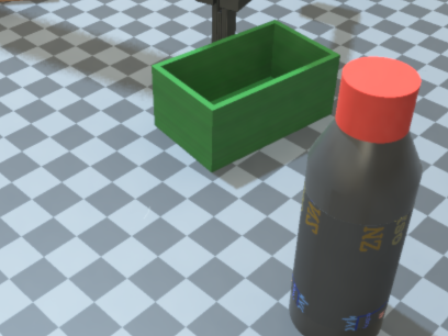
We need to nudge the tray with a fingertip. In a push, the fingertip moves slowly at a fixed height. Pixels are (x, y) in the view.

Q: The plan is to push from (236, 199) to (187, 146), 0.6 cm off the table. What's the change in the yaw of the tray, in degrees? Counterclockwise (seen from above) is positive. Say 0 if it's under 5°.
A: -27
